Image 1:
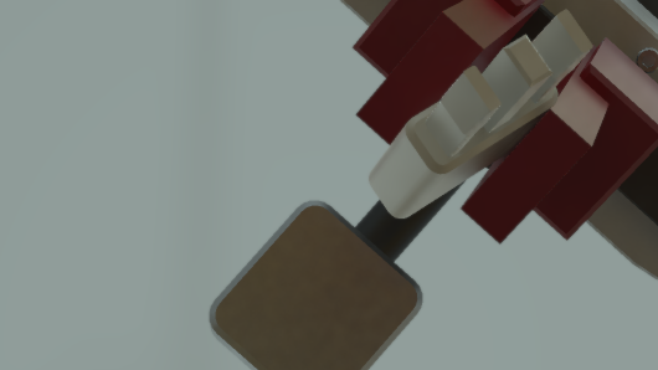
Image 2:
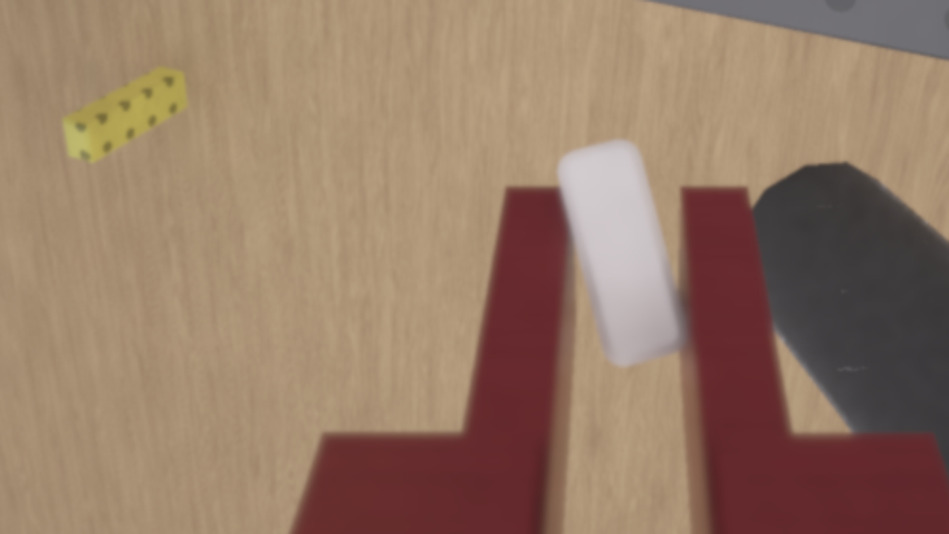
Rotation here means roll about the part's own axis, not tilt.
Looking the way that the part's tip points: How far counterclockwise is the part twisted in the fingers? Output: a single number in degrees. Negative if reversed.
15
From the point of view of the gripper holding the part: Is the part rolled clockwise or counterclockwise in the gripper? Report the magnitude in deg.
Counterclockwise, 15°
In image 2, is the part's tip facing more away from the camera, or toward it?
Away
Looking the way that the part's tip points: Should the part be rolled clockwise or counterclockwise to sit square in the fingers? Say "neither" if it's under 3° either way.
Clockwise
